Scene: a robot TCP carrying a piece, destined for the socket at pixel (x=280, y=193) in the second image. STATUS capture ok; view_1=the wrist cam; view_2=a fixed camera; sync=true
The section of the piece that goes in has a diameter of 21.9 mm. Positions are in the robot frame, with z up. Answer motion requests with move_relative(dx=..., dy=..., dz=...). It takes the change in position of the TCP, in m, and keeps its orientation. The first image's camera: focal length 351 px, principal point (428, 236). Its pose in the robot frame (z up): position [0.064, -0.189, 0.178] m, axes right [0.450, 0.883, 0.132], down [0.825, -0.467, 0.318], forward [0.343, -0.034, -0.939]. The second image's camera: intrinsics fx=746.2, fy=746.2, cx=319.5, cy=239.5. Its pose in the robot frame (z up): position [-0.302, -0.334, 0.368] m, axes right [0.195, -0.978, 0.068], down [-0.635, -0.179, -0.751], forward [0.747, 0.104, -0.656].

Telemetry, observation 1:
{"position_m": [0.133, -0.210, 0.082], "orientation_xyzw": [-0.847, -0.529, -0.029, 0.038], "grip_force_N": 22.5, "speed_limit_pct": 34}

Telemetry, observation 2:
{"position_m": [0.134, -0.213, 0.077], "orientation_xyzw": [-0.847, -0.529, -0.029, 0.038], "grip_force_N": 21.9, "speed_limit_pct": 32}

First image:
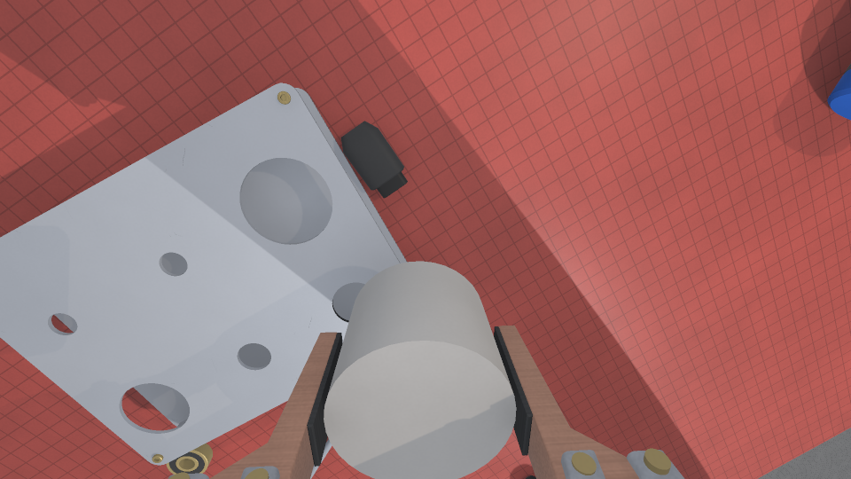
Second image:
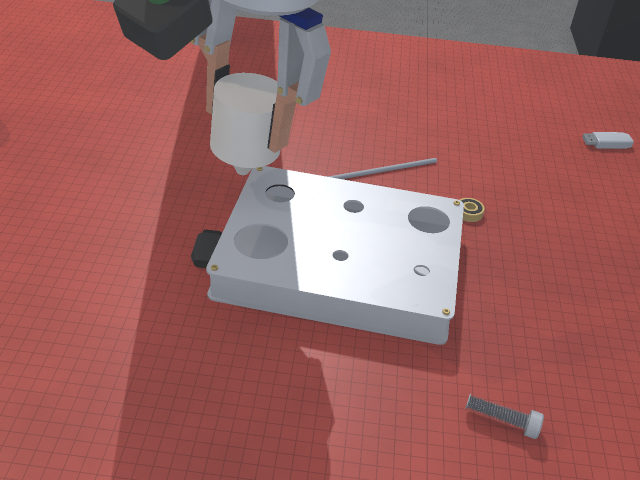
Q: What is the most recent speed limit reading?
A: 32%
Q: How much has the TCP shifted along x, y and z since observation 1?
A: [0.001, -0.003, -0.005]
